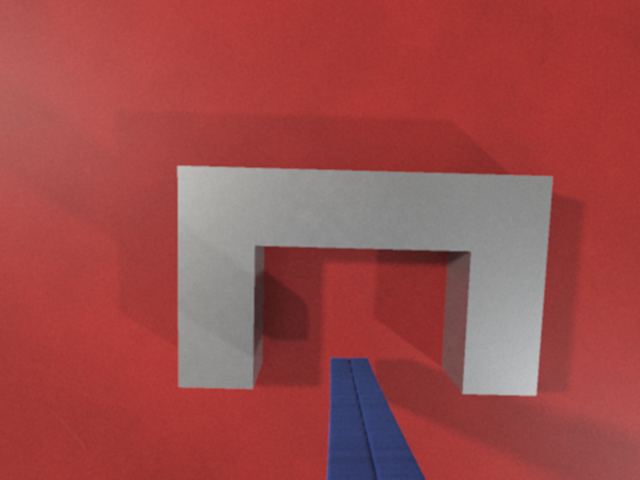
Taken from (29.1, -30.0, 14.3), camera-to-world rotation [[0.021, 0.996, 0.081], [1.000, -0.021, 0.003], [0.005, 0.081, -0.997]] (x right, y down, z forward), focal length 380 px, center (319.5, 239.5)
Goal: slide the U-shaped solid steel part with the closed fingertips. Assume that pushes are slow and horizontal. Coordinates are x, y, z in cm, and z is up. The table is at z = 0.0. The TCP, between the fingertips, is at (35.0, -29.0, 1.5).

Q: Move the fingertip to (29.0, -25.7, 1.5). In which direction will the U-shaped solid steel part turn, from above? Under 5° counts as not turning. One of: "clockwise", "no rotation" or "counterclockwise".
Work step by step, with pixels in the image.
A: The push goes from (348, 376) to (445, 203).
In the image, it goes mostly up.
The center of mass is at (359, 256).
The push's line passes right of the center of mass.
Pushing up, right of the center of mass, turns it counterclockwise.
Answer: counterclockwise

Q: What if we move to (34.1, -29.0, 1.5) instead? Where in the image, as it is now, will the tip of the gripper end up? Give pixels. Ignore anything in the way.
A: (348, 351)

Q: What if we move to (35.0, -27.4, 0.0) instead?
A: (388, 358)
